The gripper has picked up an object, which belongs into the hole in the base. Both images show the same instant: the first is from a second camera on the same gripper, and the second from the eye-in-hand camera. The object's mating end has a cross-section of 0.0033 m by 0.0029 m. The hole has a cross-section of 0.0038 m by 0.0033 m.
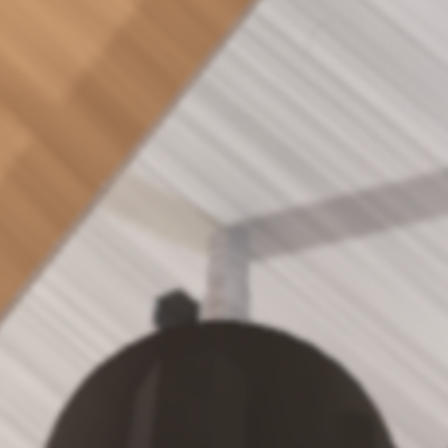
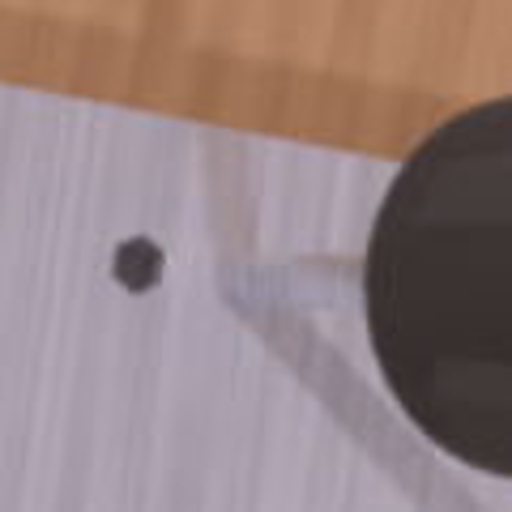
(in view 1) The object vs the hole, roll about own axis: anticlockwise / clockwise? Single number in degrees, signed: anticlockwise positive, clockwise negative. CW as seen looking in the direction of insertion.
9
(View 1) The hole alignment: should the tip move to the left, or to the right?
Left
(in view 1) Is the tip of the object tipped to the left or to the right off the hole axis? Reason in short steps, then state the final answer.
Tip at (229, 247)
30 mm back along its center line: (222, 435)
If it were straight, that would be at (177, 432)
The difference has a component of 44.2 px to the right
At about 17.36 px/mm, that's 44.2 / 17.36 = 2.5 mm
Its rear end leans asin(2.5 / 30) = 5° that way, so its tip points to the left
Answer: Left
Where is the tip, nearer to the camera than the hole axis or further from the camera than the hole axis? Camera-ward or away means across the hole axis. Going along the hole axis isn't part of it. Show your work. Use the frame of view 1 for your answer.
View 1: tip at (229, 247), hole at (176, 315)
View 2: tip at (239, 279), hole at (141, 264)
Let g be the gap along the axis, d the offset away from view 1's camera, and s the offset to the right in view 1
s ≈ 2.2 mm
In view 1 it looks -5.6 mm out along the axis: 0.38 g + 0.92 d - 0.02 s = -5.6
In view 2 it looks 5.8 mm out along the axis: 0.34 g - 0.94 d = 5.8
Solving: g = 0.2 mm, d = -6.1 mm
Answer: Nearer
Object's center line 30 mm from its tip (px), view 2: (465, 285)
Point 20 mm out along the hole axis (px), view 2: (261, 238)
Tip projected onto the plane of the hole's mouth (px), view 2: (238, 279)
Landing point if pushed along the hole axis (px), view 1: (229, 245)
